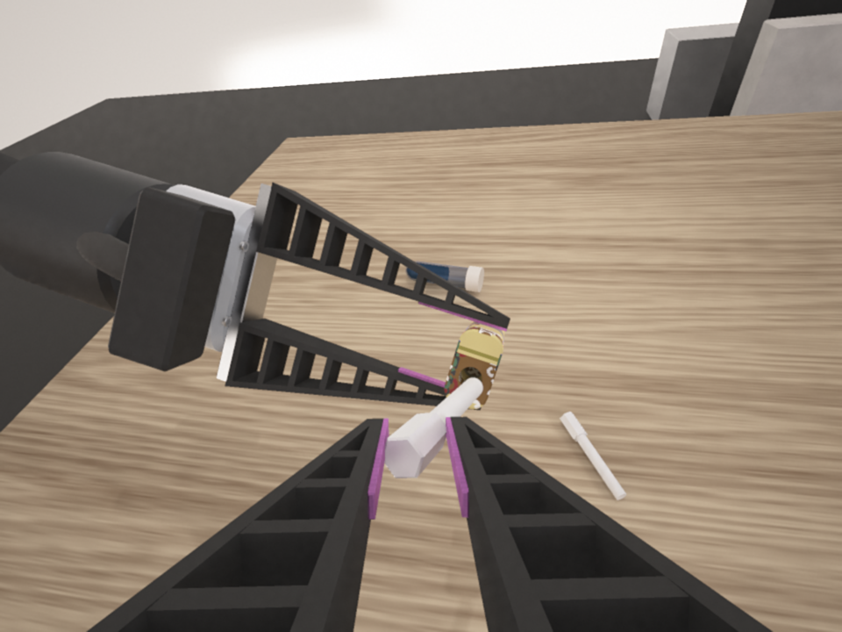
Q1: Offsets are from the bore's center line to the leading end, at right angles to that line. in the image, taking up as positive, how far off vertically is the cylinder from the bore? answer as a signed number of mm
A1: -1.7 mm
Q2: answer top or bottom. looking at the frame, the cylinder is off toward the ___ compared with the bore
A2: bottom
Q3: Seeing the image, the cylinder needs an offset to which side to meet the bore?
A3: The left
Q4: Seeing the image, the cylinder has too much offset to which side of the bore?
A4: The right
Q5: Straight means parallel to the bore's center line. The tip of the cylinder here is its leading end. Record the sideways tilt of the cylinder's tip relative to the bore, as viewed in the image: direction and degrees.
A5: Right, 10°
